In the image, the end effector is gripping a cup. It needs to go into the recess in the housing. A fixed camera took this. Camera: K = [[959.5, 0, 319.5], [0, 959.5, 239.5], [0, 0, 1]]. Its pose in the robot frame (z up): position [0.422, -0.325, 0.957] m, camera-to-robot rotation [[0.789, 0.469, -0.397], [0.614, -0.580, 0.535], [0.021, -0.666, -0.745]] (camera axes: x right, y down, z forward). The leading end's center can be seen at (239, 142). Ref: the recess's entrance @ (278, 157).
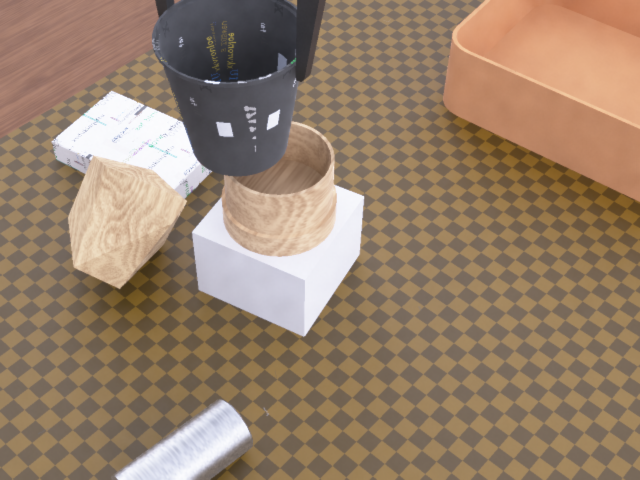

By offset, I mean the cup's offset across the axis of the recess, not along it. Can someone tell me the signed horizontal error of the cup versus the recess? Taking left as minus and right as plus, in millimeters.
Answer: -18 mm
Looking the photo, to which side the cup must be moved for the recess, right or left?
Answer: Right
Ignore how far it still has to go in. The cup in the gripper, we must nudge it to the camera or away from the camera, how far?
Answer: To the camera, 3 mm.
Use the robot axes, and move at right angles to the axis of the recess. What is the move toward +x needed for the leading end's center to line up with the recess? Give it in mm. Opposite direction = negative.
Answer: 15
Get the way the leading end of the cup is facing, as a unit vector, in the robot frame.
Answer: [0.01, 0.02, -1.00]
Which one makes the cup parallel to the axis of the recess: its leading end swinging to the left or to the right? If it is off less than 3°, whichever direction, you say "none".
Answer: none
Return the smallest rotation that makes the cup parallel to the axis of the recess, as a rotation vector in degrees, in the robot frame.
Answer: [-1, 0, 0]
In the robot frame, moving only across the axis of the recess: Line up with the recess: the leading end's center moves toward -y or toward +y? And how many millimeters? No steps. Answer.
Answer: 10 mm +y
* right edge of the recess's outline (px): (330, 155)
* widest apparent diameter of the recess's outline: 104 px
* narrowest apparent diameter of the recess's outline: 72 px
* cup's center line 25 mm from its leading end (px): (236, 101)
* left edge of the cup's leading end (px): (192, 144)
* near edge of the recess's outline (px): (280, 194)
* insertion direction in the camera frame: [-0.02, 0.67, 0.75]
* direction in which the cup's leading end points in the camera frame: [0.00, 0.66, 0.75]
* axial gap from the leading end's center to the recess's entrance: 7 mm
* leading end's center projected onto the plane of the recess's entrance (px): (240, 154)
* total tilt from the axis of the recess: 1°
